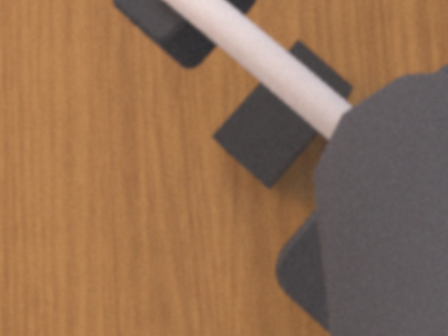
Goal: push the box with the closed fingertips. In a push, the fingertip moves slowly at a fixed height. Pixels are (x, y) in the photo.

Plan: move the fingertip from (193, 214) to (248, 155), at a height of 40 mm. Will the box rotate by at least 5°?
No.
